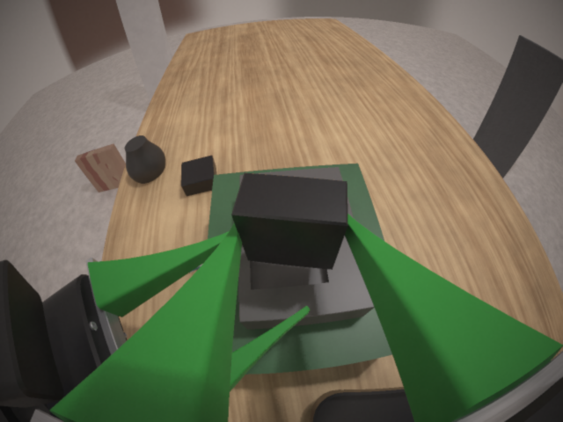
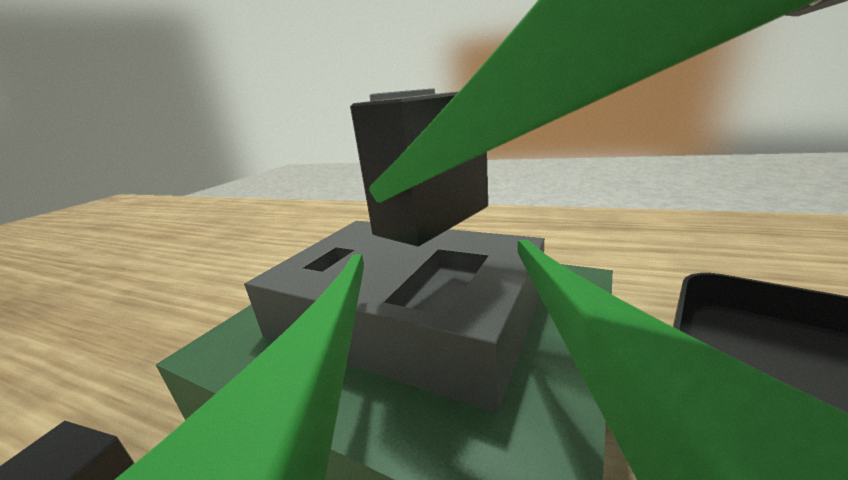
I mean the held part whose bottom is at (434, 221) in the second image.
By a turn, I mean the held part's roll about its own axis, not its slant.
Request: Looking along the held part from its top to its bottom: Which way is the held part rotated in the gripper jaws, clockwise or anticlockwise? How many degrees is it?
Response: clockwise, 12.6°

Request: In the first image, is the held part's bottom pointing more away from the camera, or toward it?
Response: away

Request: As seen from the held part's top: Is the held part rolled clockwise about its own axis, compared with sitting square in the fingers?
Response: yes
